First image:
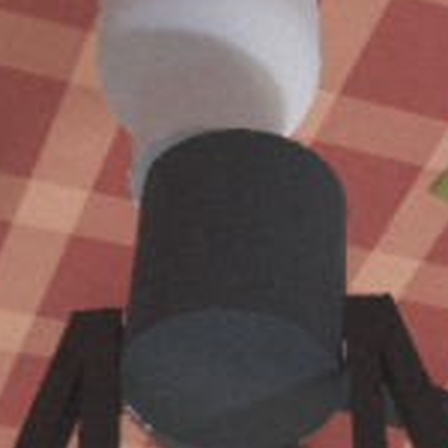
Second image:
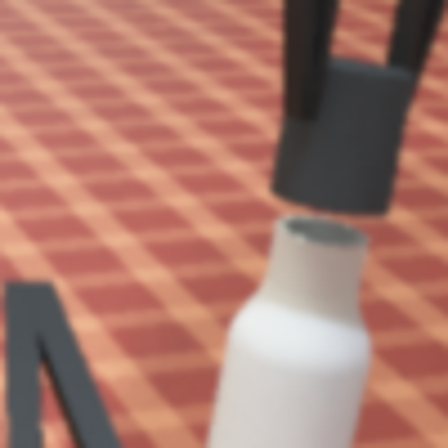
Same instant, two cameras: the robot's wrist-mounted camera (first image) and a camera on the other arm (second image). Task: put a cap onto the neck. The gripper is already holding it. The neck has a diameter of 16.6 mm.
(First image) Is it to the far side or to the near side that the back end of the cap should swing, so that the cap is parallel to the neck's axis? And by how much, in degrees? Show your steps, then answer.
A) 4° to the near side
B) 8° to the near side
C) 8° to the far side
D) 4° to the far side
Leading end at (244, 204)
20 mm back along its center line: (234, 351)
If it were straight, that would be at (246, 341)
The difference has a component of 10.3 px to the far side
At about 7.39 px/mm, that's 10.3 / 7.39 = 1.4 mm
Its back end leans asin(1.4 / 20) = 4° that way, so its leading end points to the near side
Answer: A

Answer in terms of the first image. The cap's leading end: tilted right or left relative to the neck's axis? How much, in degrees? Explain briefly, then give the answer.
Leading end at (244, 204)
20 mm back along its center line: (234, 351)
If it were straight, that would be at (246, 341)
The difference has a component of 12.2 px left
At about 10.47 px/mm, that's 12.2 / 10.47 = 1.2 mm
Its back end leans asin(1.2 / 20) = 3° that way, so its leading end points right
Answer: Right, 3°

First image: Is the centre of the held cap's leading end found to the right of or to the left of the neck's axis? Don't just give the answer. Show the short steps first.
Leading end at (244, 204), neck at (207, 189)
Gap along the axis ≈ 6.6 mm
Pushed straight on, it lands at (244, 163)
Its miss has a component of 36.6 px right
Scale that way ≈ 9.43 px/mm
Offset = 36.6 / 9.43 = 3.9 mm
Answer: Right

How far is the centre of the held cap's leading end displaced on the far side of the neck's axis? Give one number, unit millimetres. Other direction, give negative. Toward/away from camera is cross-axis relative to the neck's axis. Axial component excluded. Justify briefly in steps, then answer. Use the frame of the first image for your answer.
The first image: leading end at (244, 204), neck at (207, 189)
The second image: leading end at (329, 202), neck at (323, 229)
Let g be the gap along the axis, d the offset away from the first image's camera, and s the offset to the right in the first image
s ≈ 3.9 mm
In the first image it looks 1.5 mm out along the axis: 0.64 g + 0.77 d - 0.01 s = 1.5
In the second image it looks 4.9 mm out along the axis: 0.96 g + 0.18 d - 0.21 s = 4.9
Solving: g = 6.6 mm, d = -3.5 mm
Answer: -3.5

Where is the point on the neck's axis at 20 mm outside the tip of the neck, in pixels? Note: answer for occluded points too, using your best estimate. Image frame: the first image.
(206, 319)

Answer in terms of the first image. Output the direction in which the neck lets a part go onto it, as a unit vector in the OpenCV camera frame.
[-0.06, -0.75, 0.66]

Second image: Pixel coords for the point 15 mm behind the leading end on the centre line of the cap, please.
(344, 117)

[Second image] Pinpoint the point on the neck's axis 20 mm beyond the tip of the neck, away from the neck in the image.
(344, 120)

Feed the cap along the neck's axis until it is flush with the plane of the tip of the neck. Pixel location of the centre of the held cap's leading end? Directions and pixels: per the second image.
(322, 238)
